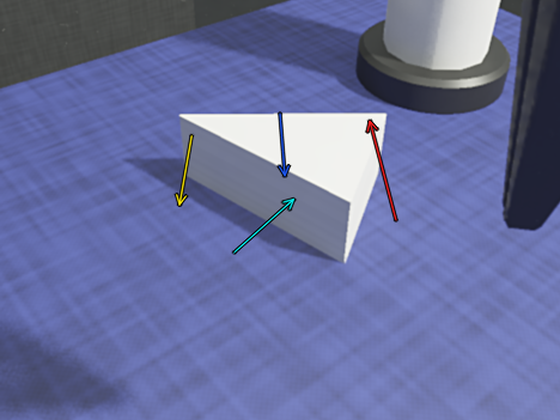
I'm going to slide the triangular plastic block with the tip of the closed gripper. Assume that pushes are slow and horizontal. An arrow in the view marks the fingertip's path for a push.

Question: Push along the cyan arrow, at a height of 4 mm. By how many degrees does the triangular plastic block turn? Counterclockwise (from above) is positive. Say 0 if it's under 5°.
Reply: 0
